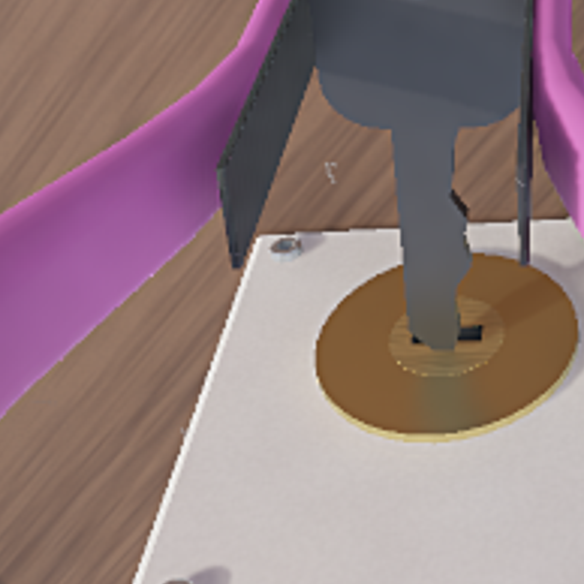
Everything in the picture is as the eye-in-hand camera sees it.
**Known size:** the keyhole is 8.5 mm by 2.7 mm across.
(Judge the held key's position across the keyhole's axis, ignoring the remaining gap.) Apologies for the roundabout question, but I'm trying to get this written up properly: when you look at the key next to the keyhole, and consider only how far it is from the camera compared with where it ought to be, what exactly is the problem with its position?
It's too close to the camera

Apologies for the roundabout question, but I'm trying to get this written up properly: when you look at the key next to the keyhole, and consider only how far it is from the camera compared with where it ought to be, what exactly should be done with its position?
Move it farther from the camera

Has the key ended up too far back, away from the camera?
No

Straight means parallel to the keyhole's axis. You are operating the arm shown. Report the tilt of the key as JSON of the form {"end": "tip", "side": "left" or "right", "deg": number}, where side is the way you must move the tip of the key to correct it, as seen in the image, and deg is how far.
{"end": "tip", "side": "right", "deg": 3.0}

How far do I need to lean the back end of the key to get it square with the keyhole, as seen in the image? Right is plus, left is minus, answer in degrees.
-3.0°

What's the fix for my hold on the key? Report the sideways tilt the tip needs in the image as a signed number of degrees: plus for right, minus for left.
3.0°
